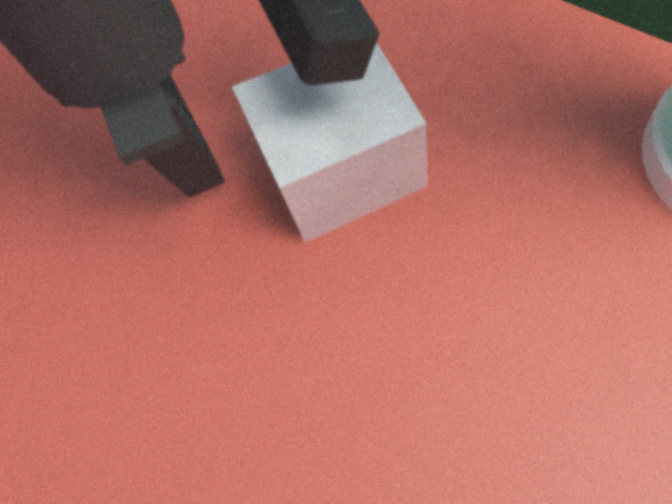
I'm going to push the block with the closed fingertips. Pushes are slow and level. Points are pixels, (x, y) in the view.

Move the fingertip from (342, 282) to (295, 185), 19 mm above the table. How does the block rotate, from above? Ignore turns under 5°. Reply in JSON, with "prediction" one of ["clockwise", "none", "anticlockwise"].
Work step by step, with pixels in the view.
In the view, it goes mostly up.
The center of mass is at (336, 139). Projected to the push's height, it's at (339, 149).
The push's line passes left of the center of mass.
Pushing up, left of the center of mass, turns it clockwise.
Answer: {"prediction": "clockwise"}
